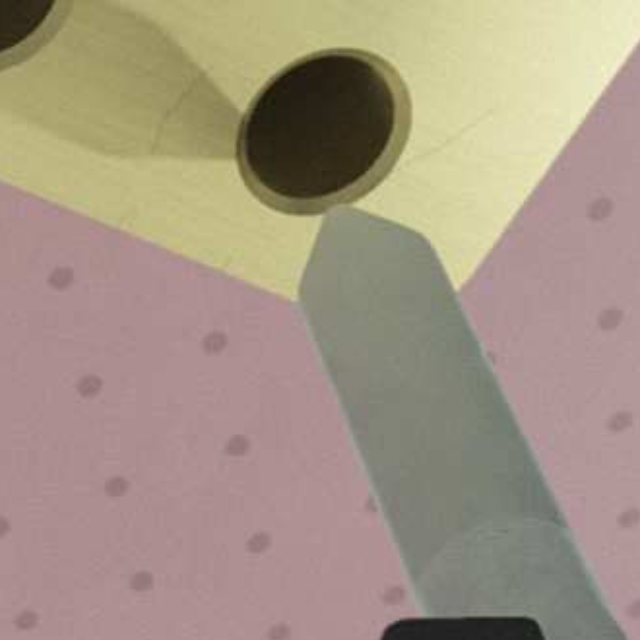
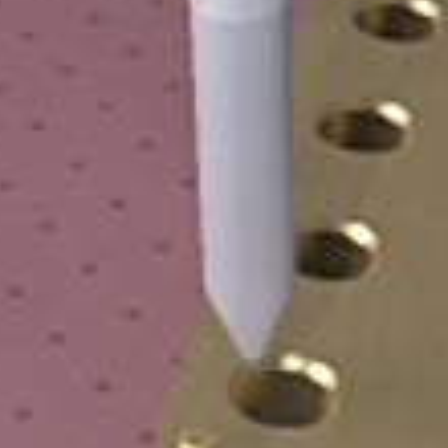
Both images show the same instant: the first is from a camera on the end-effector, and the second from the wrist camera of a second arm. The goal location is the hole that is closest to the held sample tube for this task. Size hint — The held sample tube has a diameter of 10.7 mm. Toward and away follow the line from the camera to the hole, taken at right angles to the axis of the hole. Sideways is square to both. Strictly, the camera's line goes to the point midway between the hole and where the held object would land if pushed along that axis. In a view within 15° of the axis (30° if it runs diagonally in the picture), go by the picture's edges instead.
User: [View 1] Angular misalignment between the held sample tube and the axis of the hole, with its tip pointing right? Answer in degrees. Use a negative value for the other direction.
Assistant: 7

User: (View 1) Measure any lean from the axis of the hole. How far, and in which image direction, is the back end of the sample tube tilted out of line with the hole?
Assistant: 7° to the left

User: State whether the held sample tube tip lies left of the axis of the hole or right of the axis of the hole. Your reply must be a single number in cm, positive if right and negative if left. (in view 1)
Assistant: -0.28

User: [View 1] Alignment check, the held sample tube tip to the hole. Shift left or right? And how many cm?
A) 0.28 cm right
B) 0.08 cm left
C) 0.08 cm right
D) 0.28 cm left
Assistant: A

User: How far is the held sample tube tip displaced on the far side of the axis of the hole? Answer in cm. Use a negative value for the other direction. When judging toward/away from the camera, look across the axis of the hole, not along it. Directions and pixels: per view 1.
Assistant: 0.33
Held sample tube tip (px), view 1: (339, 218)
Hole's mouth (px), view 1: (323, 133)
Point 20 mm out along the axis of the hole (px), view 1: (411, 248)
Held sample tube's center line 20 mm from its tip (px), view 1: (403, 362)
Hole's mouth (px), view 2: (283, 391)
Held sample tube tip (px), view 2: (252, 353)
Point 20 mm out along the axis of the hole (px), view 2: (297, 253)
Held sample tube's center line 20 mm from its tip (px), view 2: (247, 205)
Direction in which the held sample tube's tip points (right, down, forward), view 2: [0.05, 0.77, 0.63]
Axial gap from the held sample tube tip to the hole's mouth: 0.62 cm
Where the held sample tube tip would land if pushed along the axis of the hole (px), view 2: (249, 395)
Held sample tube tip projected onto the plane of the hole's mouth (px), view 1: (314, 184)
